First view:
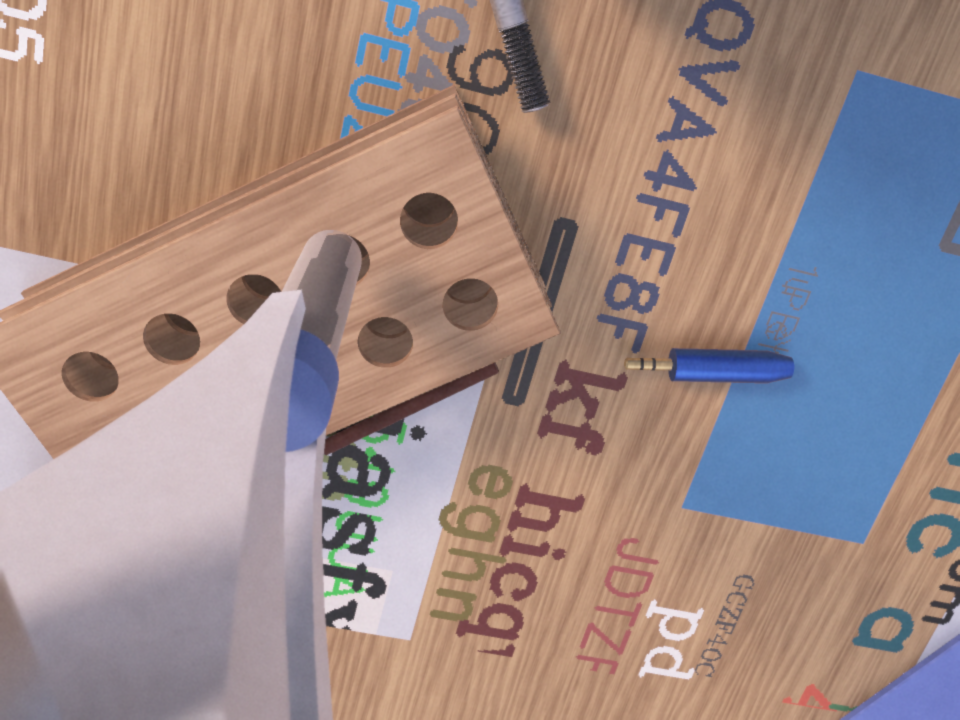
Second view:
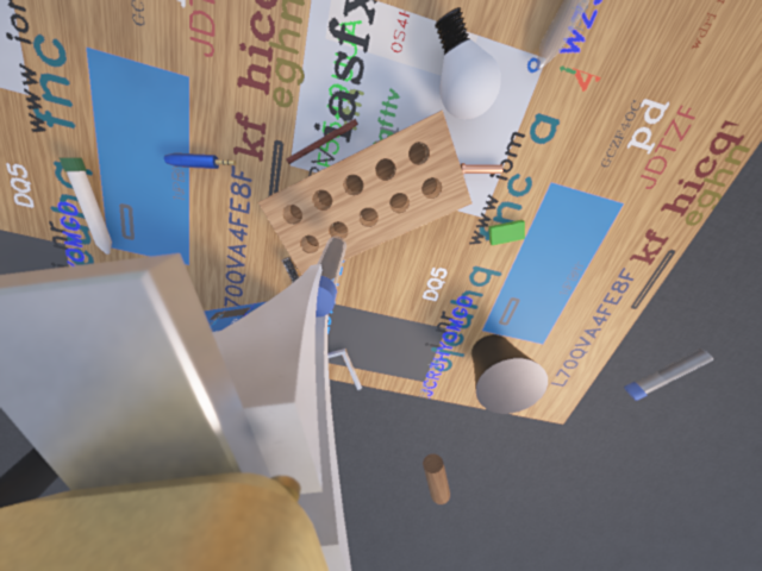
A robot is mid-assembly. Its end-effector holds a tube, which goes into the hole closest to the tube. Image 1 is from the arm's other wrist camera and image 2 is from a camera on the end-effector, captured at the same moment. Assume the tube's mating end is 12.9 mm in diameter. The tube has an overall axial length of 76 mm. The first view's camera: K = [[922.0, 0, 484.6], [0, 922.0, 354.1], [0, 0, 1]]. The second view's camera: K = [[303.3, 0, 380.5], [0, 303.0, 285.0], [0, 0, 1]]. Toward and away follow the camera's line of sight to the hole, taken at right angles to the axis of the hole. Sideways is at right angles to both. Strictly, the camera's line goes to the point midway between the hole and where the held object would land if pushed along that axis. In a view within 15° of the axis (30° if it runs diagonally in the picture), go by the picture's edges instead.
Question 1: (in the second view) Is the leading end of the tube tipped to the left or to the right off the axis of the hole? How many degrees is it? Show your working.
Leading end at (336, 245)
50 mm back along its center line: (325, 276)
If it were straight, that would be at (324, 273)
The difference has a component of 1.8 px to the right
At about 1.99 px/mm, that's 1.8 / 1.99 = 0.9 mm
Its rear end leans asin(0.9 / 50) = 1° that way, so its leading end points to the left
Final answer: left, 1°
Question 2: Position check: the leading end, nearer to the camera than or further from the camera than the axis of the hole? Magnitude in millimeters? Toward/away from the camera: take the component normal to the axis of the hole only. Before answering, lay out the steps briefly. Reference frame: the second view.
The second view: leading end at (336, 245), hole at (338, 231)
The first view: leading end at (332, 257), hole at (341, 261)
Let g be the gap along the axis, d the offset away from the second view's camera, and s the offset to the right in the second view
s ≈ 2.7 mm
In the second view it looks 8.7 mm out along the axis: 0.27 g + 0.96 d - 0.02 s = 8.7
In the first view it looks -0.4 mm out along the axis: 0.33 g - 0.94 d - 0.12 s = -0.4
Solving: g = 14.3 mm, d = 5.1 mm
Final answer: further, 5.1 mm
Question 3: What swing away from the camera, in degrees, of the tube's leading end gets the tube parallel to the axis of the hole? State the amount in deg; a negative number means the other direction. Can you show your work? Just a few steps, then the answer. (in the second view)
If it were straight, the tube would be seen about 18° from end-on
It's seen about 20° from end-on
Its rear end leans 20 - 18 = 2° further from the camera, so its leading end points nearer to the camera
Final answer: 2
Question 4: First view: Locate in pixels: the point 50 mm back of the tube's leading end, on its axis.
(301, 338)
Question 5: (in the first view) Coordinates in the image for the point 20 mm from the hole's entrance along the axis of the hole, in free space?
(332, 290)
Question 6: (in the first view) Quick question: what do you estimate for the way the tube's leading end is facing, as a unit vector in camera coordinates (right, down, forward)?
[-0.05, -0.37, 0.93]
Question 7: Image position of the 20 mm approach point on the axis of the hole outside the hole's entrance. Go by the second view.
(334, 239)
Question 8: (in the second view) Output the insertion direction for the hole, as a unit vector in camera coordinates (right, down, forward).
[-0.01, -0.41, 0.91]
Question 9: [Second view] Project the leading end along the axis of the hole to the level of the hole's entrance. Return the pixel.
(339, 239)
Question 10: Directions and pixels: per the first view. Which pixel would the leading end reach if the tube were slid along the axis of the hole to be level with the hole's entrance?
(338, 238)
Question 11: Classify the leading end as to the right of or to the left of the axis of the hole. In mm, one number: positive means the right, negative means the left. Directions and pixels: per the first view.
-2.1
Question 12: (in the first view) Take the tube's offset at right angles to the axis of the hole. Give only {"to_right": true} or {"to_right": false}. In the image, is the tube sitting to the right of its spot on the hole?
{"to_right": false}
